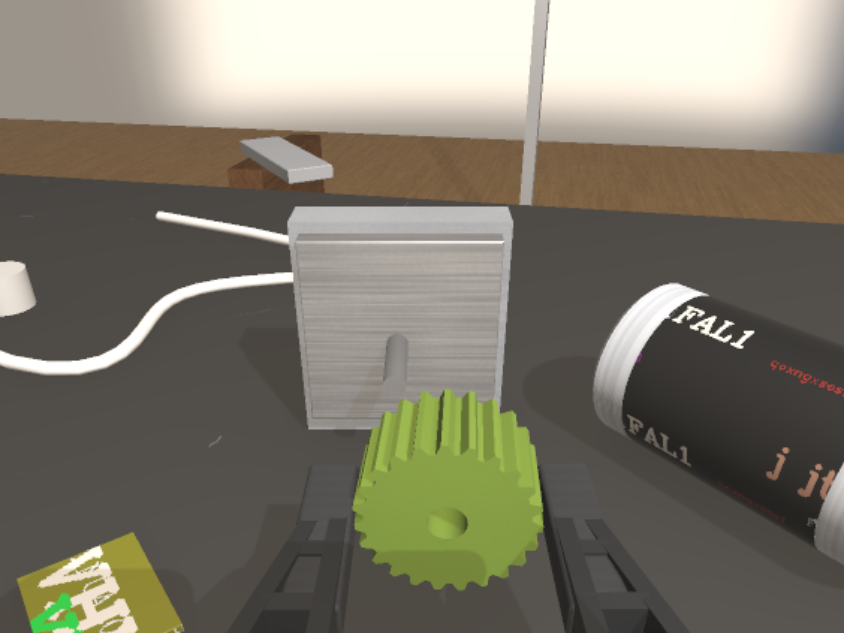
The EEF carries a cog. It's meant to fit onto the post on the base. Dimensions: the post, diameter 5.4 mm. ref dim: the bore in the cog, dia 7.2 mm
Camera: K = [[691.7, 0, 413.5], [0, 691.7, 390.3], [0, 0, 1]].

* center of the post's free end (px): (394, 386)
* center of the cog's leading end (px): (449, 461)
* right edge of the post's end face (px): (406, 386)
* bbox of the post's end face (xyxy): [382, 376, 406, 396]
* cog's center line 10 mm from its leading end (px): (448, 495)
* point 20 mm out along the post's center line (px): (390, 438)
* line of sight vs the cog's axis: 37.4°
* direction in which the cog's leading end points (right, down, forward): [0.07, -0.52, 0.85]
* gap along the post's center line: 26.8 mm
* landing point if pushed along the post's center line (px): (445, 388)
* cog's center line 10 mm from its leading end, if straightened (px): (451, 495)
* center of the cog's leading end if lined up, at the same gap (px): (389, 458)
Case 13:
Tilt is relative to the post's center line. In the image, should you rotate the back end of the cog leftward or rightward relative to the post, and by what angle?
Rightward, 3.4°
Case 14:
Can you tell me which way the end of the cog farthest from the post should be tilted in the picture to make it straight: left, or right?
Right
